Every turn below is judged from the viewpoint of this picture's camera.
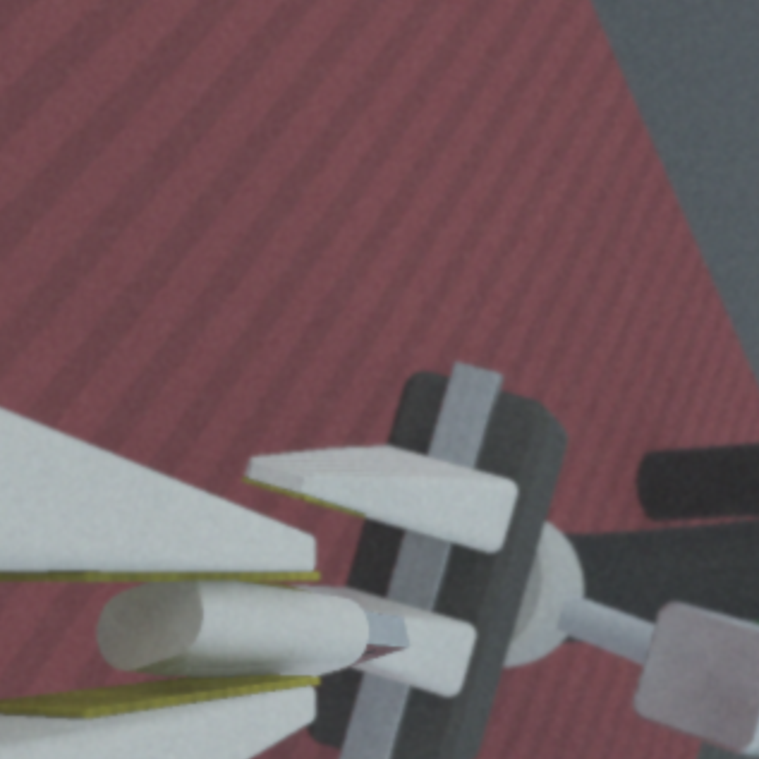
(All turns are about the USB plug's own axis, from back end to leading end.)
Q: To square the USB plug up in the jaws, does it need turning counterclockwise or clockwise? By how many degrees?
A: clockwise, 17.1 degrees
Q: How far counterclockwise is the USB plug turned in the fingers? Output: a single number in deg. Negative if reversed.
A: 17.1
